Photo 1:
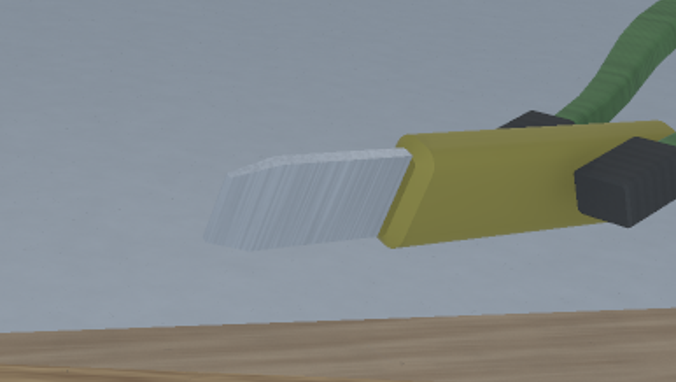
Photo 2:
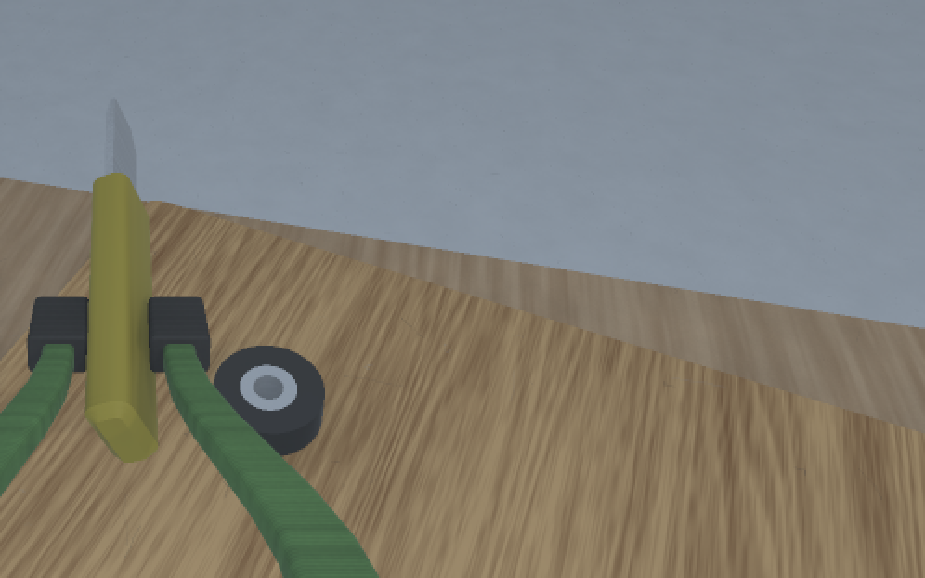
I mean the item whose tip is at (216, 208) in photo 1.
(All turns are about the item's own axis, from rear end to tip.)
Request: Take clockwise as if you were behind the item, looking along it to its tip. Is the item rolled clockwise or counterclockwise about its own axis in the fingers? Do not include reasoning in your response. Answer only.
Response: Counterclockwise
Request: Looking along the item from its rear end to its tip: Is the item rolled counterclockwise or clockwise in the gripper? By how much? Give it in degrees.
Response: Counterclockwise, 22°
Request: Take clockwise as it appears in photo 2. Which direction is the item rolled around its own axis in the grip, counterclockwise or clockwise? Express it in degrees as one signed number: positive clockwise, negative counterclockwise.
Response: -22
